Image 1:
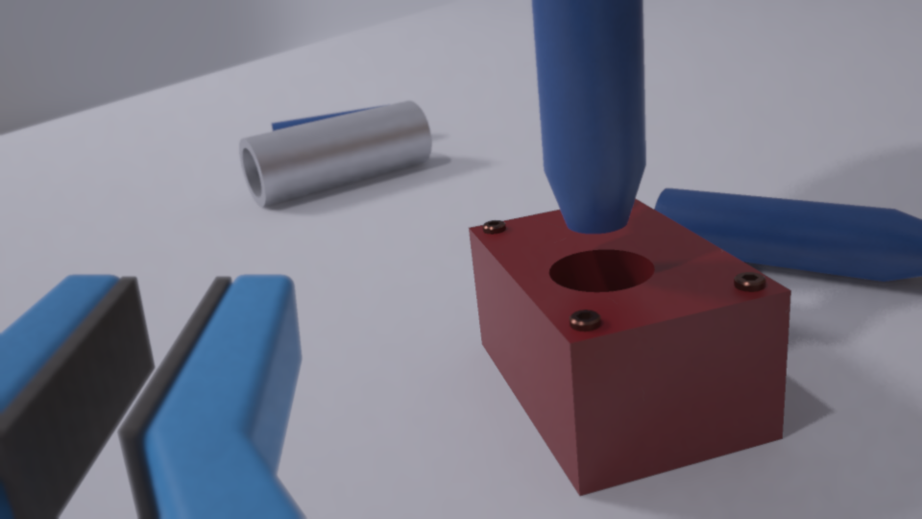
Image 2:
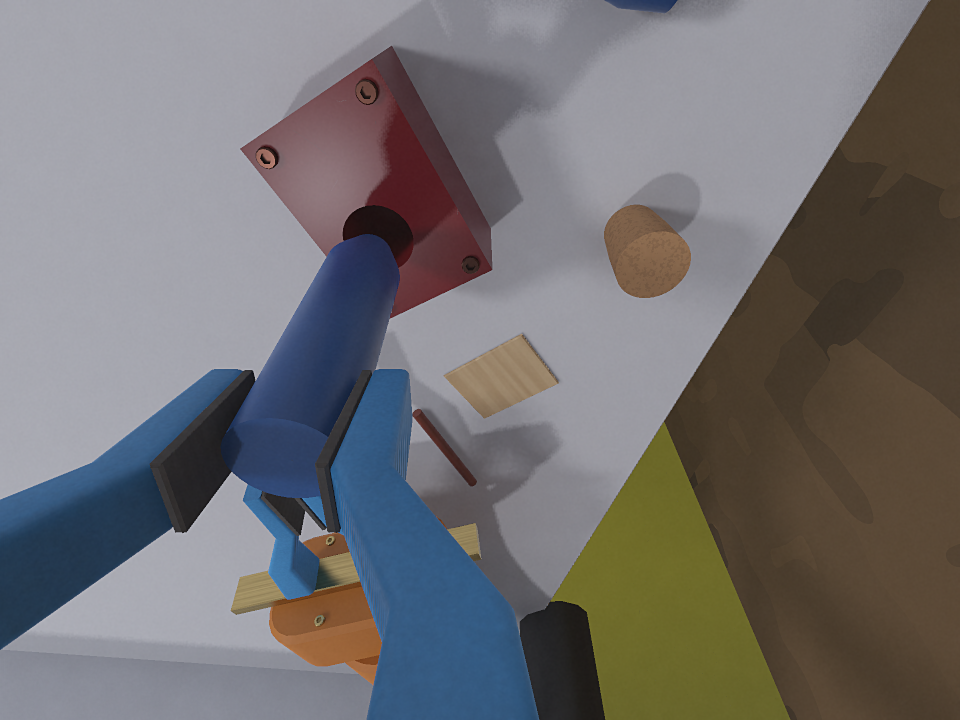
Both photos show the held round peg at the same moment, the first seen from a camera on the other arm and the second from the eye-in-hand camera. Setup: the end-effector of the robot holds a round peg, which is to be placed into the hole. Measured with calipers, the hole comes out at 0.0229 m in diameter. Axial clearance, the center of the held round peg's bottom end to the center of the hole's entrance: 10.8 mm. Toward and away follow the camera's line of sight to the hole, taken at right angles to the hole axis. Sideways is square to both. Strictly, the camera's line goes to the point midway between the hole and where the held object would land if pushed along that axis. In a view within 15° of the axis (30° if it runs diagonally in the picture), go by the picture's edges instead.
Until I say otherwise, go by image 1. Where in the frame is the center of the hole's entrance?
(601, 269)

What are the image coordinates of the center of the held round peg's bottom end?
(597, 223)

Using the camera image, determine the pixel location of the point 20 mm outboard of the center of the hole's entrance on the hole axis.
(597, 182)

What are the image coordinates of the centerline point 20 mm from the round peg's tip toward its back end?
(592, 131)

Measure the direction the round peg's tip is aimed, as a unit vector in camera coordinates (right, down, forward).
[0.11, 0.92, 0.38]

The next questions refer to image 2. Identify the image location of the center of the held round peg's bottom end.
(370, 254)

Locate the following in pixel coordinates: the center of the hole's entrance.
(378, 239)

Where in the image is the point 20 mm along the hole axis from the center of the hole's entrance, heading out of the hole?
(366, 269)

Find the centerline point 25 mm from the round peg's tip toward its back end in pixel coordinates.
(353, 296)

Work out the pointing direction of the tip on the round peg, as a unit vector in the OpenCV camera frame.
[0.00, -0.62, 0.78]

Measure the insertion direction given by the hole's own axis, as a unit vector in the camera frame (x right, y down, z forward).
[0.00, -0.62, 0.78]

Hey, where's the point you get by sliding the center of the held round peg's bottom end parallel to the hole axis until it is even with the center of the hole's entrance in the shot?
(376, 239)

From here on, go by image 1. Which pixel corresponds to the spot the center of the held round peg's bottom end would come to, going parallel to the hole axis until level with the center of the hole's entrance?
(599, 269)

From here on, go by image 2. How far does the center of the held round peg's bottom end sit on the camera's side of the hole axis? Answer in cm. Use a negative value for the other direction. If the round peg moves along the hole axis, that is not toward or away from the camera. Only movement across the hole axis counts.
0.0

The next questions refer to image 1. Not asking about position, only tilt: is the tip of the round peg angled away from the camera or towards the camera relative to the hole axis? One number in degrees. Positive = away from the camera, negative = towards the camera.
0
